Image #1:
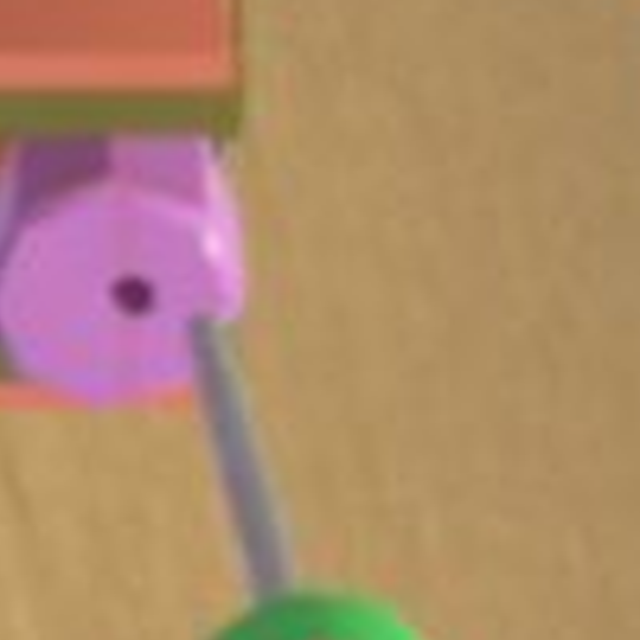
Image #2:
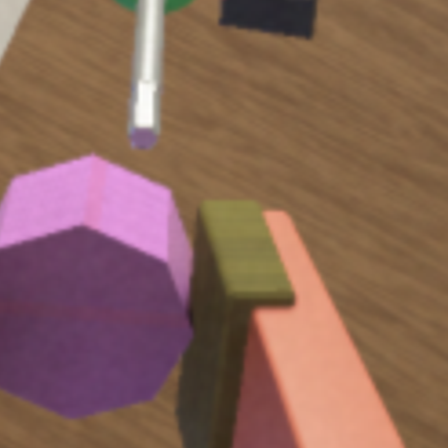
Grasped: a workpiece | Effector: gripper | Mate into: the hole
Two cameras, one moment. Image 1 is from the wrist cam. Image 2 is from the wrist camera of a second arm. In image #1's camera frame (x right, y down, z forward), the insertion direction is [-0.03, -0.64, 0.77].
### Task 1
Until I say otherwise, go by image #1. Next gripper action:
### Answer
Tilt the workpiece's back end 6.8° left, pivoting on its tip. Move the workpiece 6.1 mm left and 4.3 mm farther from the camera. Then push it straight in.
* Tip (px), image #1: [204, 327]
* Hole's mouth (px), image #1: [131, 297]
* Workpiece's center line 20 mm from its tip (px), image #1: [243, 465]
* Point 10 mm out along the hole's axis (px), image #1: [132, 359]
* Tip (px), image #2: [143, 138]
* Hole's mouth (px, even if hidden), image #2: [94, 232]
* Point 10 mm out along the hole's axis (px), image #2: [99, 190]
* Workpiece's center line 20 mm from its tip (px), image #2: [148, 53]
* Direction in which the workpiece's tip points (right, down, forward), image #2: [-0.15, 0.57, -0.81]
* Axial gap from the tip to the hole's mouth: 12.4 mm
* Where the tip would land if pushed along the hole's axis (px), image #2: [139, 188]
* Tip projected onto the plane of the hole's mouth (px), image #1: [200, 252]
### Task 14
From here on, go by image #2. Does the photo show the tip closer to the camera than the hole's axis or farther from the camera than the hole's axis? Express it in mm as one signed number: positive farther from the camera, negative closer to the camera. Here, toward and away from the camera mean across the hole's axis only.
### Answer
-6.0
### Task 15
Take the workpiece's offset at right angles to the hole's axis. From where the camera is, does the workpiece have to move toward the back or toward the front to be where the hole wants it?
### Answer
back
